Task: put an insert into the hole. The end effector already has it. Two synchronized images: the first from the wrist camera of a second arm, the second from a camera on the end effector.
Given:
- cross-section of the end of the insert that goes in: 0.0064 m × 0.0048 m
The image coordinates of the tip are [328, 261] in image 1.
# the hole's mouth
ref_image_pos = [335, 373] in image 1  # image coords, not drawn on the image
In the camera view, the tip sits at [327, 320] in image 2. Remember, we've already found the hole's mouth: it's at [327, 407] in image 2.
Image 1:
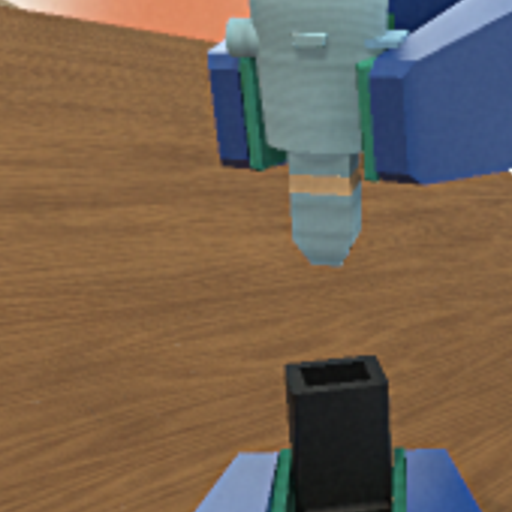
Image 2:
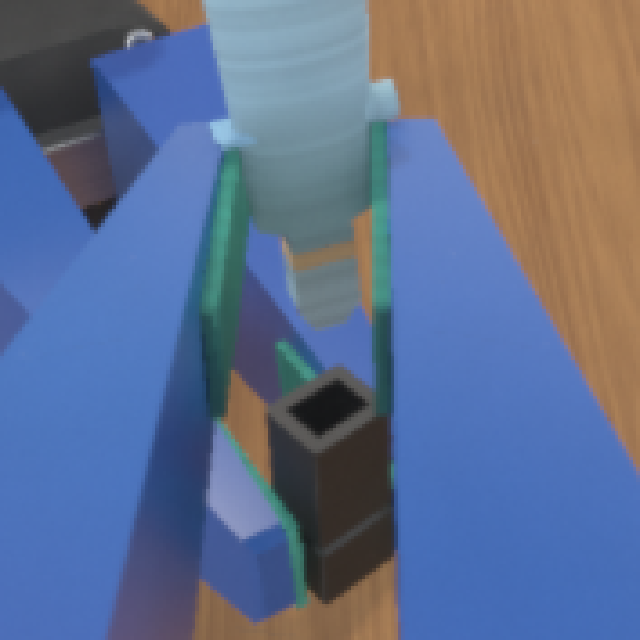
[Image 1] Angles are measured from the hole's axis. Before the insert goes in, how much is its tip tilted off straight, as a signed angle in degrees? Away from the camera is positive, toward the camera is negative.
+5°

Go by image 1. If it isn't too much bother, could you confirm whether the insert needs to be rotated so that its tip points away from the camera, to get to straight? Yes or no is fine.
No

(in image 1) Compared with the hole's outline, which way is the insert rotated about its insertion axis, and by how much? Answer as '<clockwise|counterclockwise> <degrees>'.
clockwise 23

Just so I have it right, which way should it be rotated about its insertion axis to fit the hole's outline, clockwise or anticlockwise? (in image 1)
Anticlockwise

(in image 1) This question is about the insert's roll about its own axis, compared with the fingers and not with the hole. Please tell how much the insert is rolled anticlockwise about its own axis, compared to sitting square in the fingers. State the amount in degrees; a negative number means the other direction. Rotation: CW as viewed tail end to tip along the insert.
+18

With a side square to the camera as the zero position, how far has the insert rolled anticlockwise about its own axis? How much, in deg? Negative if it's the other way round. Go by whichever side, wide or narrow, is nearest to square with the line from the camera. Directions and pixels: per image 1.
-15

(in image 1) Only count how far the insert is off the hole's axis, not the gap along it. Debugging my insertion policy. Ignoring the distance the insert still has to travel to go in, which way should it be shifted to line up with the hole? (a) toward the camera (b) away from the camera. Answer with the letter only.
a

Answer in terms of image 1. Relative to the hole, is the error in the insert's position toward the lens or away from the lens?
Away from the lens
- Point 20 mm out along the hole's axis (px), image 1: [324, 196]
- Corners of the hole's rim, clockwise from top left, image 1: [299, 367], [363, 361], [372, 379], [306, 387]
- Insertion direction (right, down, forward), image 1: [0.03, 0.92, 0.38]
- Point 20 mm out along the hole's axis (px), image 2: [319, 257]
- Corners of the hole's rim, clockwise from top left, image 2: [284, 409], [337, 377], [371, 404], [318, 438]
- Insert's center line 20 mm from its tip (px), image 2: [306, 151]
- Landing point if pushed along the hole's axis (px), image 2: [332, 412]
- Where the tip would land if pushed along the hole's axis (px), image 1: [335, 370]

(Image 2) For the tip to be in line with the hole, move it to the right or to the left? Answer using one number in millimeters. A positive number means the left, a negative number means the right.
+0.5
